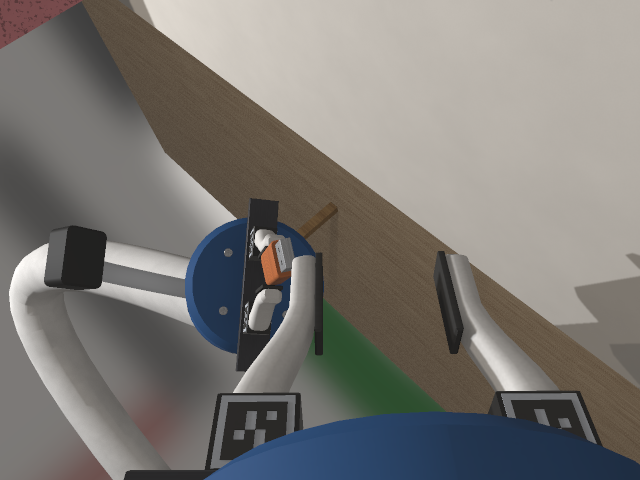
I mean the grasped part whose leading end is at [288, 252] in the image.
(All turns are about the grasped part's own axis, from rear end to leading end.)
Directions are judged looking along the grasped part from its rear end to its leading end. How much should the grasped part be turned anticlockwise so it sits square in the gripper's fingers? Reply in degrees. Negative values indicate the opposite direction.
16
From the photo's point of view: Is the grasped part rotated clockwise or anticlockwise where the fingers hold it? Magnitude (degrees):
anticlockwise, 16 degrees
